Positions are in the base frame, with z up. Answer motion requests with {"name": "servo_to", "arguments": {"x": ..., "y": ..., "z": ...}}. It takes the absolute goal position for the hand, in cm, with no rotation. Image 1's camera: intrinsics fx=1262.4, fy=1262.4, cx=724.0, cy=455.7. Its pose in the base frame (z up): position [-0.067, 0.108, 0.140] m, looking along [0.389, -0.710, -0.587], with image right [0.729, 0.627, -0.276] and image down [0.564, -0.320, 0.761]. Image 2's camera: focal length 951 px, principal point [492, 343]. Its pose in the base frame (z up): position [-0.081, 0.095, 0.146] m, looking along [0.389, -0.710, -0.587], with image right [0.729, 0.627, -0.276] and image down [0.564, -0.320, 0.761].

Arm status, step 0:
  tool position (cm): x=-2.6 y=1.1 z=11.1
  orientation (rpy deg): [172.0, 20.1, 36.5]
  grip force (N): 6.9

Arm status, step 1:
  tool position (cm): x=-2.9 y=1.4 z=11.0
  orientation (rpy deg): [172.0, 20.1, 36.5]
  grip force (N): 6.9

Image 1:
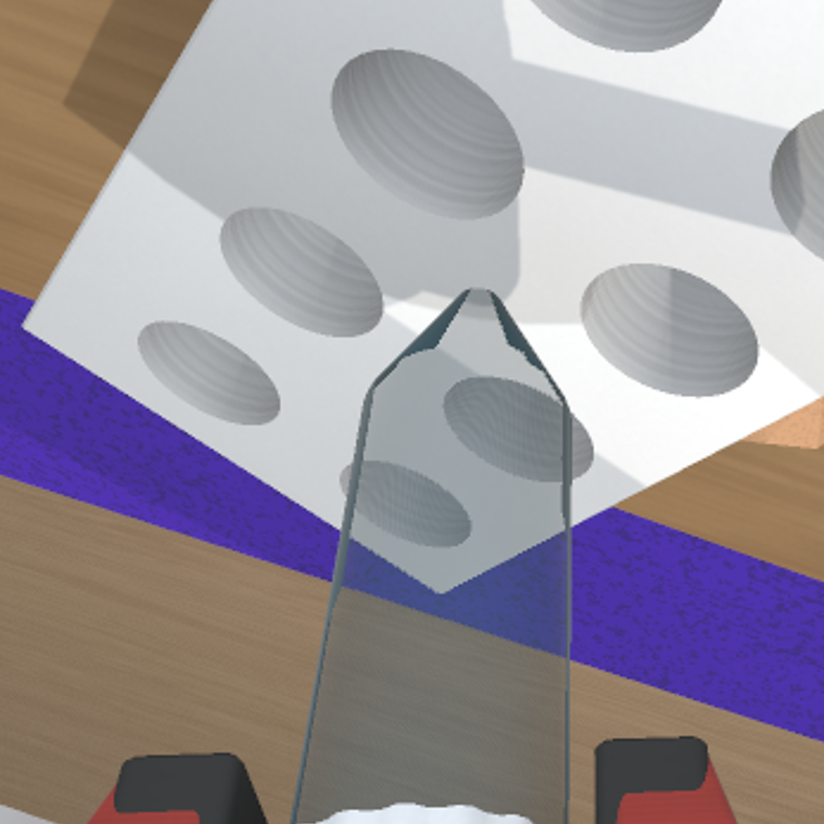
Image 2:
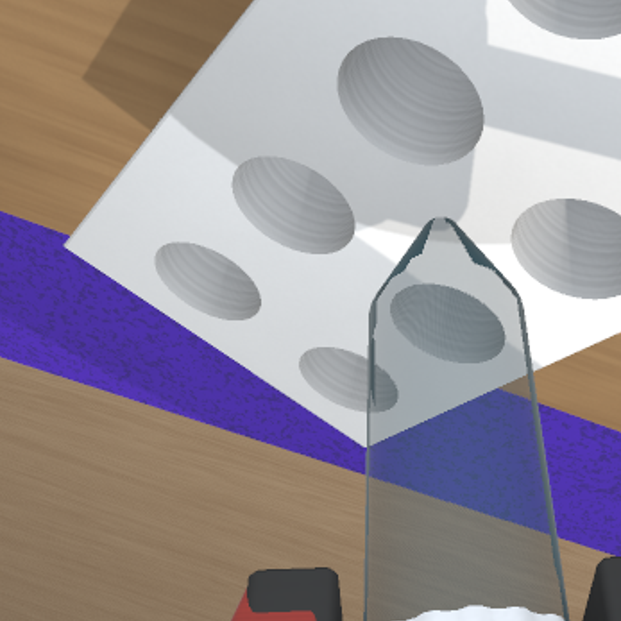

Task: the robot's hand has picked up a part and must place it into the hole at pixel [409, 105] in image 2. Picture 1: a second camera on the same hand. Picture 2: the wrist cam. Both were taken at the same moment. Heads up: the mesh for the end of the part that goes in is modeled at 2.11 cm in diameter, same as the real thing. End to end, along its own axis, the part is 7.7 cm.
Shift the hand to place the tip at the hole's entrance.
{"name": "servo_to", "arguments": {"x": -4.4, "y": 2.2, "z": 10.3}}
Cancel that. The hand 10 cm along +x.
{"name": "servo_to", "arguments": {"x": 7.1, "y": 1.4, "z": 11.0}}
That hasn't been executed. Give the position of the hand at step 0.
x=-2.6 y=1.1 z=11.1
